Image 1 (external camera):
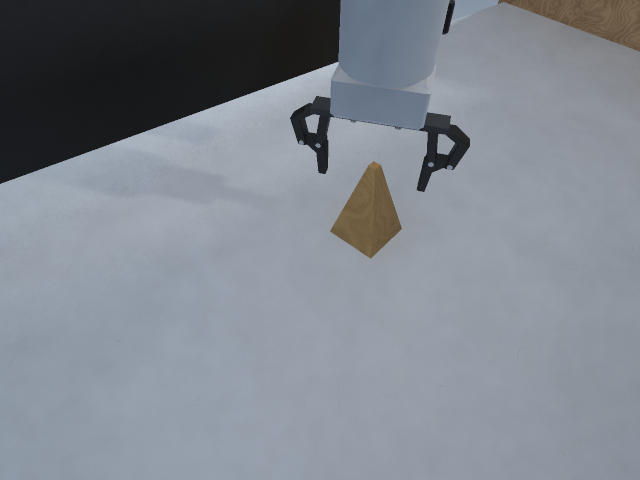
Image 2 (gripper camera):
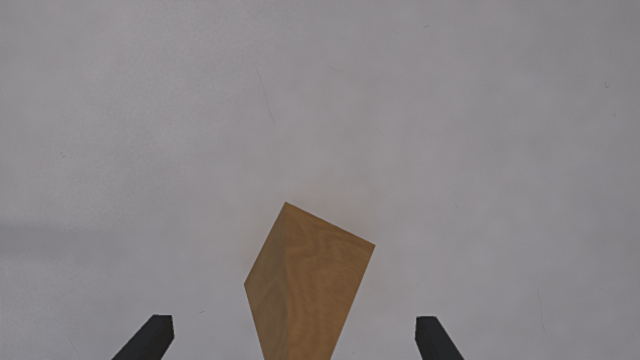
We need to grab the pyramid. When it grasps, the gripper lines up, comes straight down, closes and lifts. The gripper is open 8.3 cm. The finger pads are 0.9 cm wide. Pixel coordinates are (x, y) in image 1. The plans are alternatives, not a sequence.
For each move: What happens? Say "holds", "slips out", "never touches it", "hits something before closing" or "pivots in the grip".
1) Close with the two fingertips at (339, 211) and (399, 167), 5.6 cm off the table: holds
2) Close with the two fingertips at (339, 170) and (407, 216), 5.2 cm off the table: holds
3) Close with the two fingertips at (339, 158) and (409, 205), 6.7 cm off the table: holds
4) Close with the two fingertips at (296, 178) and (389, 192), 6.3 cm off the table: slips out
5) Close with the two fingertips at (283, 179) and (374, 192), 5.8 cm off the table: hits something before closing
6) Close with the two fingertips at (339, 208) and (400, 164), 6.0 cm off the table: holds
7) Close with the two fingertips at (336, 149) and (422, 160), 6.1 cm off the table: never touches it
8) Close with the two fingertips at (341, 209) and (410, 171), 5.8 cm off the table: holds
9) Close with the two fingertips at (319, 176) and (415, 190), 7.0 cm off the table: slips out
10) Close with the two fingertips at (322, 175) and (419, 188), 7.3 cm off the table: slips out
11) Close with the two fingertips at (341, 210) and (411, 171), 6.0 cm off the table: holds
